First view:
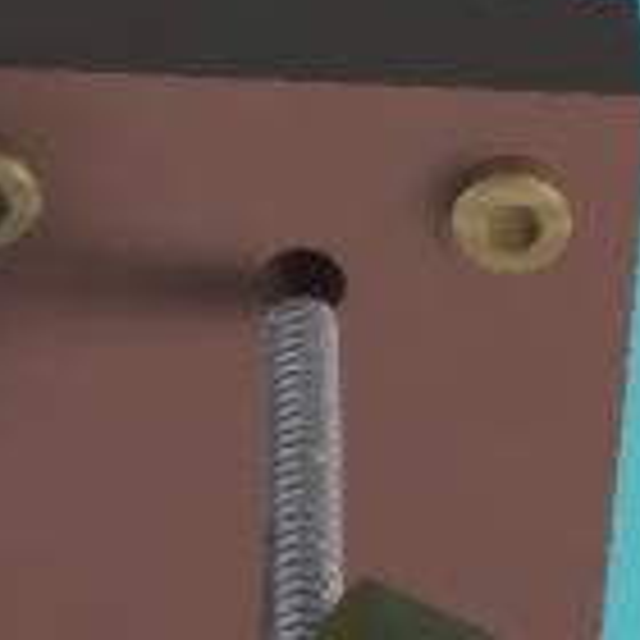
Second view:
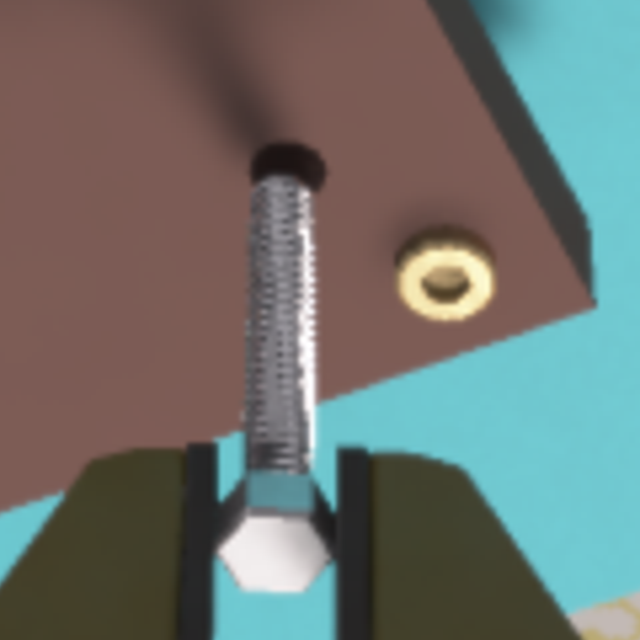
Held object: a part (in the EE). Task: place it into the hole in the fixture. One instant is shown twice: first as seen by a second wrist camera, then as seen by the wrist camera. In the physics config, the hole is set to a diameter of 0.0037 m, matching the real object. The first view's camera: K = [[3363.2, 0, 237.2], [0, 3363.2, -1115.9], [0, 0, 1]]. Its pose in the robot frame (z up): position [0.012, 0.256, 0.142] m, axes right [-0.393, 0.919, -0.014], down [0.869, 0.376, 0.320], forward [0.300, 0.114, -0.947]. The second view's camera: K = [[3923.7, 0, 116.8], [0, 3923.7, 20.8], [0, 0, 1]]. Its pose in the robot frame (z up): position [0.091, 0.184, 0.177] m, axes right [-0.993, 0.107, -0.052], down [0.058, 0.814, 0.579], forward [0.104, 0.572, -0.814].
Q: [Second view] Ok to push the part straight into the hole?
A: Yes. It's lined up and straight, so slide it straight in.
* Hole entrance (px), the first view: [301, 284]
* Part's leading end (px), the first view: [302, 324]
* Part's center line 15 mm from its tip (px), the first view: [301, 620]
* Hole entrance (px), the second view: [287, 171]
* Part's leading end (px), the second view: [280, 199]
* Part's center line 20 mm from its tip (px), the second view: [276, 483]
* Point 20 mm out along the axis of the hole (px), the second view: [280, 454]
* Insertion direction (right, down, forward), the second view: [0.05, -0.58, 0.81]
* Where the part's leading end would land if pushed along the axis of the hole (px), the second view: [281, 174]
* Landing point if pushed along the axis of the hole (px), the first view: [301, 291]
